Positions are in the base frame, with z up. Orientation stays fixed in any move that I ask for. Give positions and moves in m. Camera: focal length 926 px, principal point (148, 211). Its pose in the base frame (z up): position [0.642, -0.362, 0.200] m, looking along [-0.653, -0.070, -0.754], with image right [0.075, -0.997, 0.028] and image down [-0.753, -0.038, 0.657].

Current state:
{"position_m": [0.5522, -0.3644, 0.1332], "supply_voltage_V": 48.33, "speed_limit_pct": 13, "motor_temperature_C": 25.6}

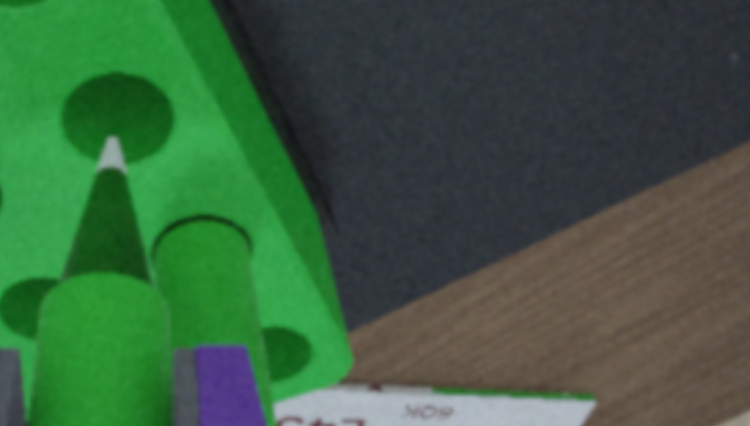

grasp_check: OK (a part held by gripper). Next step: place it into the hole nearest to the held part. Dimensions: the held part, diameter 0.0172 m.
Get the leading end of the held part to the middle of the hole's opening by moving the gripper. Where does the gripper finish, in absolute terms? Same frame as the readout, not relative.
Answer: [0.5545, -0.3651, 0.1313]
